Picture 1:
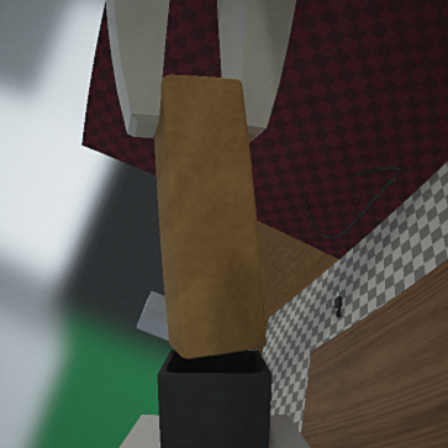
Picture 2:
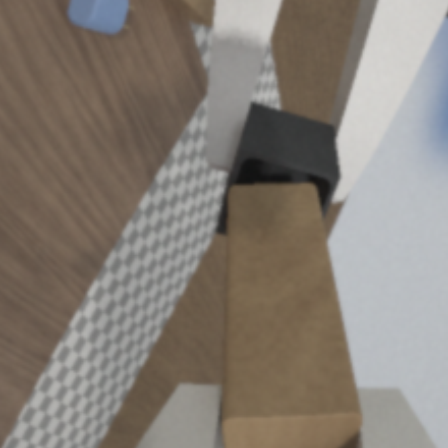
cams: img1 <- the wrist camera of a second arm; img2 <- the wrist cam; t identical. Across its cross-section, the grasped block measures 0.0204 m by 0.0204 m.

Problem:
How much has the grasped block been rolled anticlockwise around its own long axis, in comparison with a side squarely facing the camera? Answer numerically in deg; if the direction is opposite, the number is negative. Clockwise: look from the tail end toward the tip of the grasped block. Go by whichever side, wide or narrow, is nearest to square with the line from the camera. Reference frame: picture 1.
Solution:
16
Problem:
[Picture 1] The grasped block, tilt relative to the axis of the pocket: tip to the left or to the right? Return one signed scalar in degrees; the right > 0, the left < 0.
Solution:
5
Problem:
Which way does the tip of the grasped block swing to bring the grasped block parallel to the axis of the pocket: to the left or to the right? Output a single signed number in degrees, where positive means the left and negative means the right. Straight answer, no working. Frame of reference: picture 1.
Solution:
5
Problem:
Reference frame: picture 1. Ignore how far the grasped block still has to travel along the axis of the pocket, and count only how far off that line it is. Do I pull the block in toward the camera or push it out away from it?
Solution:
Pull it in toward the camera, 2 mm.
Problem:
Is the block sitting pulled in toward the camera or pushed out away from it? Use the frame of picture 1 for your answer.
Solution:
Pushed out away from the camera, 2 mm.
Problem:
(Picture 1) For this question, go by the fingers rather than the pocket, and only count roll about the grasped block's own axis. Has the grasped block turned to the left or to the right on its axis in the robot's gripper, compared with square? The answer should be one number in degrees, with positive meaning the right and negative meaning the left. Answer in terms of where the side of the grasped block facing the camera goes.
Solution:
0
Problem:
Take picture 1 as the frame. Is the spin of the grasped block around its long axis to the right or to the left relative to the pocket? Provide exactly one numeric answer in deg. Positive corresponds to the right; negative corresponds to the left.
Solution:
17
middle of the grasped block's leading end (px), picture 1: (215, 345)
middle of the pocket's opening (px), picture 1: (214, 361)
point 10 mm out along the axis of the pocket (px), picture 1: (214, 321)
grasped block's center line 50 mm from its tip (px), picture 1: (199, 149)
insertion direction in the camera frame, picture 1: [0.00, 1.00, -0.02]
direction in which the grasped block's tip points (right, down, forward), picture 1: [0.08, 1.00, -0.01]
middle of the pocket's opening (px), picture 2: (276, 206)
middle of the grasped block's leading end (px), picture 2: (272, 220)
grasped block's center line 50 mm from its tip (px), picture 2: (285, 380)
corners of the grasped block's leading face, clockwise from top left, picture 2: (228, 184), (316, 182), (313, 253), (231, 255)
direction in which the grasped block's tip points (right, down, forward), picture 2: [-0.06, -0.44, 0.89]
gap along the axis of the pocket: 4 mm
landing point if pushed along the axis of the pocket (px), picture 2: (273, 212)
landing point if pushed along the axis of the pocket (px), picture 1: (215, 359)
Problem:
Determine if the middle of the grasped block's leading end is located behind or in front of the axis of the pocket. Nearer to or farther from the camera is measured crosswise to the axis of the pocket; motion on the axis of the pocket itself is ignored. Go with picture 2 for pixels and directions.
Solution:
behind
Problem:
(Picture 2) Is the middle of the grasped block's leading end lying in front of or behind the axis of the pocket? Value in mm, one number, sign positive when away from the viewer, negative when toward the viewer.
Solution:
2
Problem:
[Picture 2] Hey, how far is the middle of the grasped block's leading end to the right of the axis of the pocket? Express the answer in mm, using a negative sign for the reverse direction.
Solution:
-1
